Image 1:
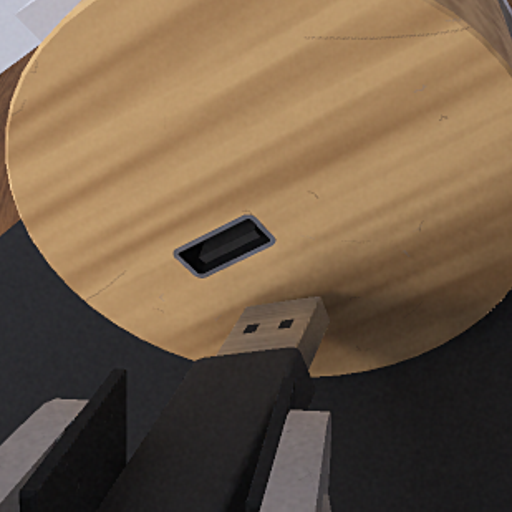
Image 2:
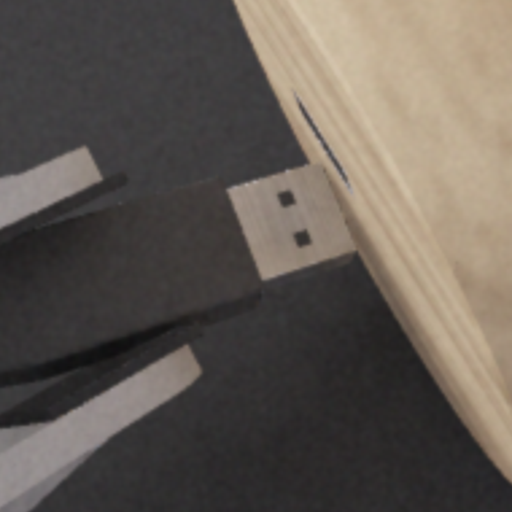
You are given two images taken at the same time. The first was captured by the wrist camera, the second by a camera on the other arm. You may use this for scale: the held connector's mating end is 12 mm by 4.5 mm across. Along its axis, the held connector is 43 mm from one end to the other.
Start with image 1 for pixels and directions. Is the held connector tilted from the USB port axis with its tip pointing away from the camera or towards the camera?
away
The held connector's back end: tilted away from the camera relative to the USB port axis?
no
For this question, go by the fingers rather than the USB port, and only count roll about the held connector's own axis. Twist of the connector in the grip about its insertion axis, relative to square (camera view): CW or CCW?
CCW
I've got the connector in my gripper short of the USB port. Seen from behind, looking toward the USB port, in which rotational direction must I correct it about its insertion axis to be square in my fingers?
Clockwise
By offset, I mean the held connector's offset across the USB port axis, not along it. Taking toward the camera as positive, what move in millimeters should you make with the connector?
9 mm
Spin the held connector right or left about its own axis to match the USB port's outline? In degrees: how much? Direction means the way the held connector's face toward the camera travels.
13° left
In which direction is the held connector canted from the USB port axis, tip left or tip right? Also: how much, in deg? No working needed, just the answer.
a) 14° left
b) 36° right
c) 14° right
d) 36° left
c
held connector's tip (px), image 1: (288, 313)
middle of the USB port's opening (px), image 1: (224, 247)
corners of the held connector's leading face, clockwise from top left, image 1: (246, 305), (321, 295), (331, 321), (256, 330)
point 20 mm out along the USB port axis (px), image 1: (185, 375)
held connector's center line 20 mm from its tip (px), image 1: (230, 422)
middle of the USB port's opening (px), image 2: (323, 142)
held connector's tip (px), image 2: (337, 211)
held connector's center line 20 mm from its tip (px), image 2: (172, 262)
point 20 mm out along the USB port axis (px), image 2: (158, 229)
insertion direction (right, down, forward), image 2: [0.84, -0.46, 0.28]
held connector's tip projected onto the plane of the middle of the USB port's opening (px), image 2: (346, 206)
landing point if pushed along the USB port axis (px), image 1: (289, 306)
